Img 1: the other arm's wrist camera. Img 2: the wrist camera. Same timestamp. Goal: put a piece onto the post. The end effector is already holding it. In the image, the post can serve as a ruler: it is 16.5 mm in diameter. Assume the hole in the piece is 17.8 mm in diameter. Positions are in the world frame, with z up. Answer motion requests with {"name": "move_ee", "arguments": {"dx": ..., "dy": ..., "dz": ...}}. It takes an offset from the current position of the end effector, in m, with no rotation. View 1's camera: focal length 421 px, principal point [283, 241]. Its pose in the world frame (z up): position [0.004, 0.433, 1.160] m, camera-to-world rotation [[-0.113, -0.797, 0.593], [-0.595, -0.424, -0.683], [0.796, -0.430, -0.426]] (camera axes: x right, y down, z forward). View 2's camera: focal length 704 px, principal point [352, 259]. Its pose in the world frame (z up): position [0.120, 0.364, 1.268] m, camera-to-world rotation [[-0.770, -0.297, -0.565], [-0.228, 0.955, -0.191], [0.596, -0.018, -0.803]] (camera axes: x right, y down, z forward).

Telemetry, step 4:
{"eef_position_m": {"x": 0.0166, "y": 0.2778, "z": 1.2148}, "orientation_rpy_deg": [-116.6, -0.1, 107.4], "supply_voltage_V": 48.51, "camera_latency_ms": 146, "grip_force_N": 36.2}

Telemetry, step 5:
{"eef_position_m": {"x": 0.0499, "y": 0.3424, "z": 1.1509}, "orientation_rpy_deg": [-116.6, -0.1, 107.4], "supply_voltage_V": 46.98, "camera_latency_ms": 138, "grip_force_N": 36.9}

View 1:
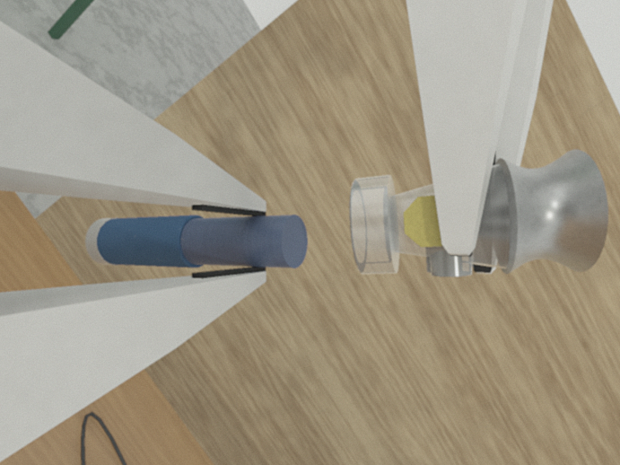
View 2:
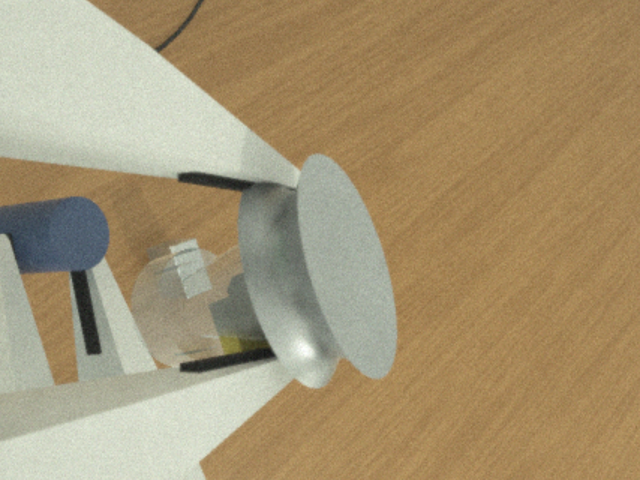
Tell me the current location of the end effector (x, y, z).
{"x": 0.0499, "y": 0.3424, "z": 1.1509}
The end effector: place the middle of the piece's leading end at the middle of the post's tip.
{"name": "move_ee", "arguments": {"dx": 0.0160, "dy": -0.0127, "dz": -0.0254}}
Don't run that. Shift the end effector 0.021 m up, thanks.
{"name": "move_ee", "arguments": {"dx": 0.0000, "dy": 0.0000, "dz": 0.0210}}
